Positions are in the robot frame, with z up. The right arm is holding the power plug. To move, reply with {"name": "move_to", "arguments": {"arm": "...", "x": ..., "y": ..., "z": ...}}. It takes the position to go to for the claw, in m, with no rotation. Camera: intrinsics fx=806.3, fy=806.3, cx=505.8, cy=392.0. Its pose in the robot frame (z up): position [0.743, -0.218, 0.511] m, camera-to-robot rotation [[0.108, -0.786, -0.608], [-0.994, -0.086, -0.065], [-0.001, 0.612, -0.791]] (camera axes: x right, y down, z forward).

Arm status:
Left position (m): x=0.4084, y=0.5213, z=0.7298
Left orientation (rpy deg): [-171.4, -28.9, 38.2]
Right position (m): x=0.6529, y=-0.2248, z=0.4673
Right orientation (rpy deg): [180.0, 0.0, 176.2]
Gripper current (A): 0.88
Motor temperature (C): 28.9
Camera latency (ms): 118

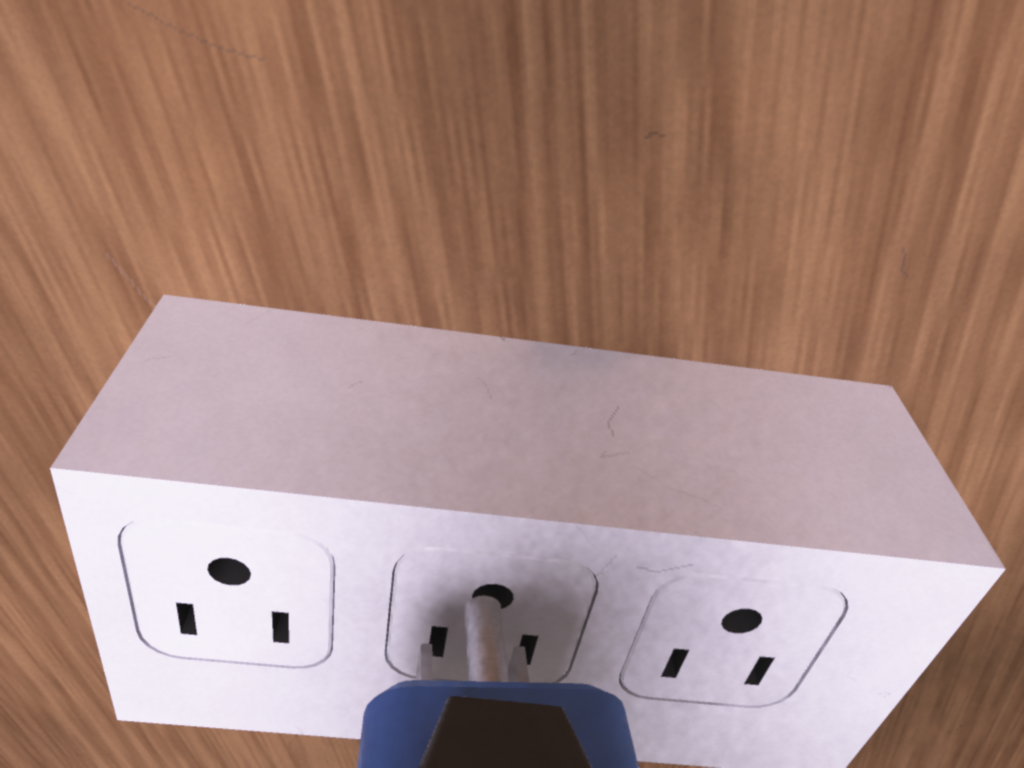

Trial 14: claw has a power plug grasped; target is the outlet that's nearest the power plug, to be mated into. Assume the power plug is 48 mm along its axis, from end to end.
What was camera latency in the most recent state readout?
118 ms
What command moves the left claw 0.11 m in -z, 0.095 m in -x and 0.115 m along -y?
{"name": "move_to", "arguments": {"arm": "left", "x": 0.3134, "y": 0.4063, "z": 0.6198}}
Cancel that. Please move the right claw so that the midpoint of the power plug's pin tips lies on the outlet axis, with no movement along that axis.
{"name": "move_to", "arguments": {"arm": "right", "x": 0.6516, "y": -0.2264, "z": 0.4673}}
